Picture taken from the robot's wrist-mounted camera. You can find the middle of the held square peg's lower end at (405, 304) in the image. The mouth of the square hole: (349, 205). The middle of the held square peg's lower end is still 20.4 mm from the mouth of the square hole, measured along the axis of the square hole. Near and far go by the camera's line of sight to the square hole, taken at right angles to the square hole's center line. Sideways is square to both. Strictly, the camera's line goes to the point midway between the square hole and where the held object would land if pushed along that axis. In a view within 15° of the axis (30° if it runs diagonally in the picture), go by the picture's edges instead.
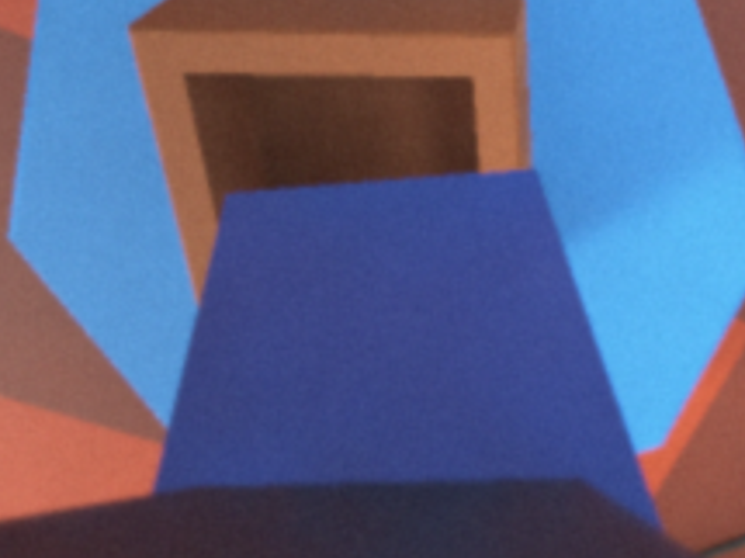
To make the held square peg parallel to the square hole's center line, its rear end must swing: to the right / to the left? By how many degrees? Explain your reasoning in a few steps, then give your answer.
Tip at (405, 304)
20 mm back along its center line: (415, 449)
If it were straight, that would be at (363, 449)
The difference has a component of 48.7 px to the right
At about 14.83 px/mm, that's 48.7 / 14.83 = 3.3 mm
Its rear end leans asin(3.3 / 20) = 9° that way, so its tip points to the left
Answer: 9° left
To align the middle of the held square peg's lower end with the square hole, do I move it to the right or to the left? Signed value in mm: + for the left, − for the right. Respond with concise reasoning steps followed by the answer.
Tip at (405, 304), square hole at (349, 205)
Gap along the axis ≈ 20.4 mm
Pushed straight in, it lands at (434, 205)
Its miss has a component of 79.7 px to the right
Scale that way ≈ 10.31 px/mm
Offset = 79.7 / 10.31 = 7.7 mm
Answer: 7.7
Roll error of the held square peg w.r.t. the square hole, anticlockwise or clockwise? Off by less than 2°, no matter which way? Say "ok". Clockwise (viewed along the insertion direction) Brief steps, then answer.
Across its tip, its midline runs from (270, 319) to (533, 290)
Matched to the square hole, that would run from (269, 316) to (533, 293)
So it's rolled about 1° anticlockwise
Answer: ok
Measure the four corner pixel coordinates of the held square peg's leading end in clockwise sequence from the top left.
(240, 198), (525, 174), (540, 392), (295, 424)
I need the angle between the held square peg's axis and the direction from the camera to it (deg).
30
